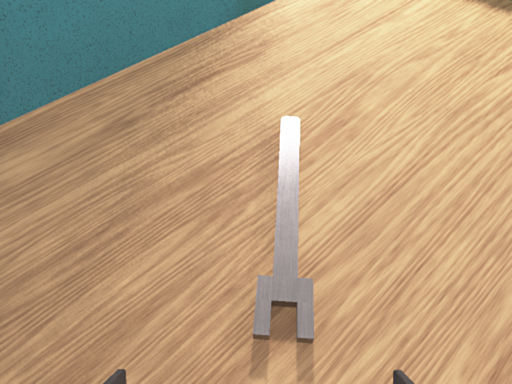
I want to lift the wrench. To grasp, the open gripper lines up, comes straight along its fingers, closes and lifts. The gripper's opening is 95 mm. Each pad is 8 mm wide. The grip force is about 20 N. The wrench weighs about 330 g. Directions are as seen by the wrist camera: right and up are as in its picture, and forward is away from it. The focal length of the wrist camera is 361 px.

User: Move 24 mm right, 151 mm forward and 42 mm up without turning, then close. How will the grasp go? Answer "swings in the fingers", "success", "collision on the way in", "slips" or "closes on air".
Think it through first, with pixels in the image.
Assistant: Open fingertips: (226, 223) and (349, 223)
Their height above the table: 8 mm
Way in: clear.
The fingers overlap it by 7 mm from their tips.
Width at the pads: 17 mm
Once gripped, the pads press on it about 5° from head-on.
Weight: about 330 g
Center of mass: (287, 215)
The pads can hold that.
Answer: success
